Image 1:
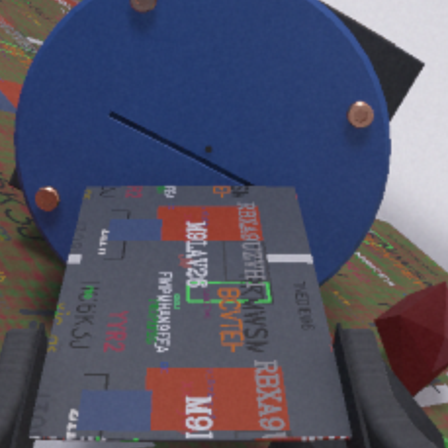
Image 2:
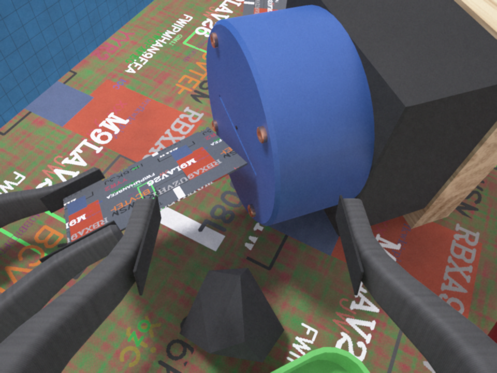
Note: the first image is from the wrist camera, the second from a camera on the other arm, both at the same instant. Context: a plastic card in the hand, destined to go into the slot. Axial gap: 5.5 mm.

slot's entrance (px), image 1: (202, 161)
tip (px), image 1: (190, 187)
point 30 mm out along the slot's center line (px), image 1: (193, 194)
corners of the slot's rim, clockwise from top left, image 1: (113, 113), (290, 205), (288, 209), (111, 117)
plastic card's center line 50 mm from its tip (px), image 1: (190, 306)
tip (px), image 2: (226, 143)
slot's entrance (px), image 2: (236, 132)
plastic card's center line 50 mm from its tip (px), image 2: (136, 189)
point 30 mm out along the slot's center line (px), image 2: (178, 146)
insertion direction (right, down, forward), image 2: [0.93, -0.26, 0.24]
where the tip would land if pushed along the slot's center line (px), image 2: (236, 140)
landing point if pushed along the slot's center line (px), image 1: (191, 181)

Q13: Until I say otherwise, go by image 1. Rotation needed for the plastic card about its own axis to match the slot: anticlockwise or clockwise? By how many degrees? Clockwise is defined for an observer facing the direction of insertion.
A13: clockwise, 27 degrees

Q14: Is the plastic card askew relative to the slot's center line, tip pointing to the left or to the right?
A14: left

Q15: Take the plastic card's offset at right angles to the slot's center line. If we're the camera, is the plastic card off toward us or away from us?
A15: away from us

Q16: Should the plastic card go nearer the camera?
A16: Yes

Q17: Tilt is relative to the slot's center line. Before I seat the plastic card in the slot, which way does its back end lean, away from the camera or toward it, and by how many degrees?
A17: Away from the camera, by 11 degrees.

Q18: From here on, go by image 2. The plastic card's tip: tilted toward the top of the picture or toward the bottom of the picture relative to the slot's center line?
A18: up

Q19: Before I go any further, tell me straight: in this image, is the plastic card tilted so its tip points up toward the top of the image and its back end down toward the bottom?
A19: Yes

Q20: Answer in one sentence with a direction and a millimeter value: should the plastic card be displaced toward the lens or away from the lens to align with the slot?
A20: It should be displaced 4.7 mm toward the lens.

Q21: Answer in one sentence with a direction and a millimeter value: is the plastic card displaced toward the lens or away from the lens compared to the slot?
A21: It is displaced 4.7 mm away from the lens.

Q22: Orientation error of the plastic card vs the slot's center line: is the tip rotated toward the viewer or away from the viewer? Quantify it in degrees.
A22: toward, 1 degree
